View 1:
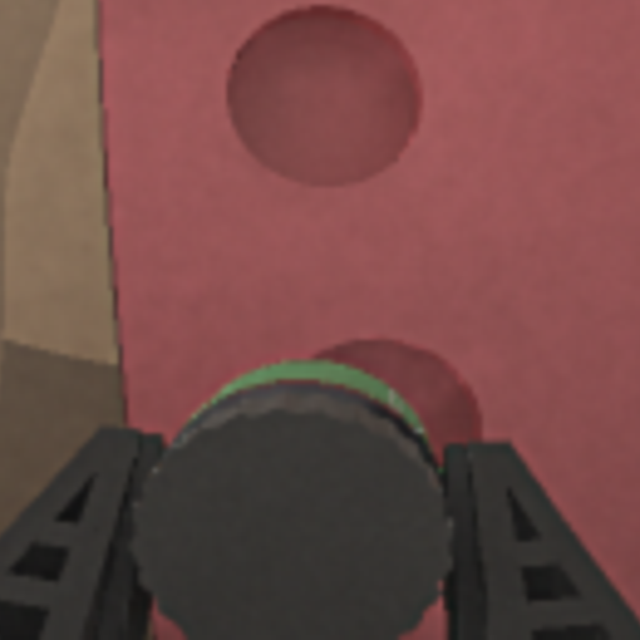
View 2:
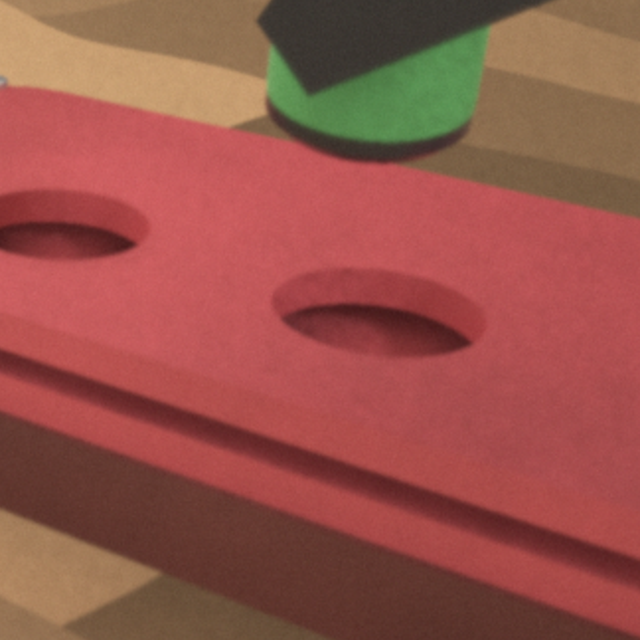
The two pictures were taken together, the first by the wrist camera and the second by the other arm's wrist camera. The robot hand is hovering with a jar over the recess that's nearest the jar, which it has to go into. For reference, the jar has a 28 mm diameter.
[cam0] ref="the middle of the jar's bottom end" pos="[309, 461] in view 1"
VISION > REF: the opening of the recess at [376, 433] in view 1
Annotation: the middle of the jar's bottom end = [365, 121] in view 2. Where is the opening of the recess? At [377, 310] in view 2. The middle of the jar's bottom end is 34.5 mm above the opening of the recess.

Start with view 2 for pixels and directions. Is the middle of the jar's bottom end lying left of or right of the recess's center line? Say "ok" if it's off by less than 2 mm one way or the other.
Left
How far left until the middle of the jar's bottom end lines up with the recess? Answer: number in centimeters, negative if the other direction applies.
-0.5
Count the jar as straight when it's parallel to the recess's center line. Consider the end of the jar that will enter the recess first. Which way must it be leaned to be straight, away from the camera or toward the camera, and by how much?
Toward the camera, 9°
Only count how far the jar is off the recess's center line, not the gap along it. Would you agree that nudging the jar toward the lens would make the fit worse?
Yes
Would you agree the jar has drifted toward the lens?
Yes
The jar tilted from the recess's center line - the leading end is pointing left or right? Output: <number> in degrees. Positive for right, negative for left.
-1
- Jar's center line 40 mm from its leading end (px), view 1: [293, 537]
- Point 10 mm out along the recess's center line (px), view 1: [387, 437]
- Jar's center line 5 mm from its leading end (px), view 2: [370, 89]
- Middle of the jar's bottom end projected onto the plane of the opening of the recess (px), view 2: [338, 340]
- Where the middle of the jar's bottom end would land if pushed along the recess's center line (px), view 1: [286, 441]
